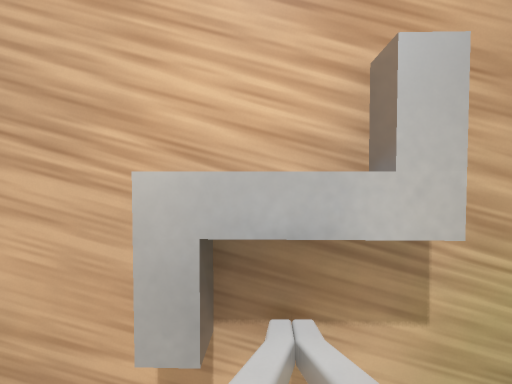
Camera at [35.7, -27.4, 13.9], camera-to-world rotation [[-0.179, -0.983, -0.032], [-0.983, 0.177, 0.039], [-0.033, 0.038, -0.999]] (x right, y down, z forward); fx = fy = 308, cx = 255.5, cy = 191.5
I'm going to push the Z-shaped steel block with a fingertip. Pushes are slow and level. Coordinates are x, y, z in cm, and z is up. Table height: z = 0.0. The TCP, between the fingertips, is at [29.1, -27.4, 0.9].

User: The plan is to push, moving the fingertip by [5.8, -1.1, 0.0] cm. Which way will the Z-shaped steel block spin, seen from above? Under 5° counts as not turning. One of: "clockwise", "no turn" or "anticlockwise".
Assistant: no turn
